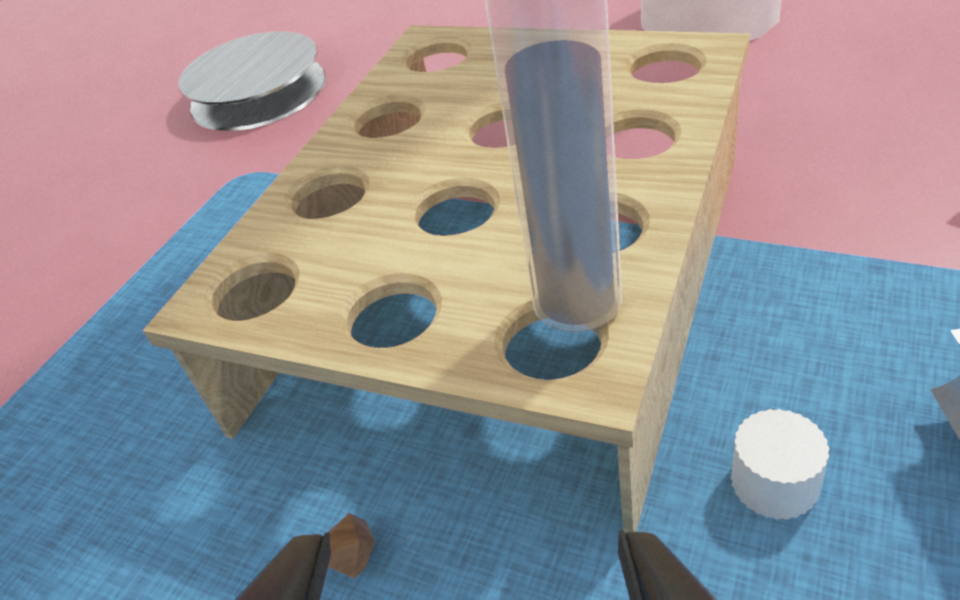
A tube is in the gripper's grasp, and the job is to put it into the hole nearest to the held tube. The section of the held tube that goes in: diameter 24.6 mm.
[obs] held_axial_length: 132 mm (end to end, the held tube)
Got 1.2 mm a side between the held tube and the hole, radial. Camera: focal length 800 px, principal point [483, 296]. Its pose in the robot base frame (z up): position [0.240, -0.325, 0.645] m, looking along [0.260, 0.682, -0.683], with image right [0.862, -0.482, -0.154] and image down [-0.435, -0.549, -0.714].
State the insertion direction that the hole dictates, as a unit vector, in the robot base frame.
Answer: [0.00, 0.00, -1.00]
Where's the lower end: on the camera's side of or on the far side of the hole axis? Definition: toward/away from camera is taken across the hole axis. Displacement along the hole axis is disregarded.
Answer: far side
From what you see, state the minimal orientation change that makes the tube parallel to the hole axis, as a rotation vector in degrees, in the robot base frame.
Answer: [0, 0, 0]
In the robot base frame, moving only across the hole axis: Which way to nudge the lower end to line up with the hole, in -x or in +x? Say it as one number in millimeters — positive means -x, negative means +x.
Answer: 12.4
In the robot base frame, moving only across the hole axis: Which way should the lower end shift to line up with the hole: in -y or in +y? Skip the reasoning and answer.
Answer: -y
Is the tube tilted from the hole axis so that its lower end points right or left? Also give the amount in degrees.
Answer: 0 degrees
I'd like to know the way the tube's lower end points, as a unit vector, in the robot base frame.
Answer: [0.00, 0.00, -1.00]
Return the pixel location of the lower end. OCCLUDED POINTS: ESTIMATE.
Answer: [577, 302]
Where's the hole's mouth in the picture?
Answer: [550, 336]
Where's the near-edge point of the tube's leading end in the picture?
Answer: [581, 330]
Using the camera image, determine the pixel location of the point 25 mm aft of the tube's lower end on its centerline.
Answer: [570, 233]
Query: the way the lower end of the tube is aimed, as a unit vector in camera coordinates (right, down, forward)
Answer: [0.15, 0.71, 0.68]
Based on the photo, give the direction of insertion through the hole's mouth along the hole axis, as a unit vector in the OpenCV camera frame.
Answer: [0.15, 0.71, 0.68]
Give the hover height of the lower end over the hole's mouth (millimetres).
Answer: 1.2
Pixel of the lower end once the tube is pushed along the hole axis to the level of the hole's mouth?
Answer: [577, 305]
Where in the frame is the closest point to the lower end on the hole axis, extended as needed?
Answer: [550, 333]
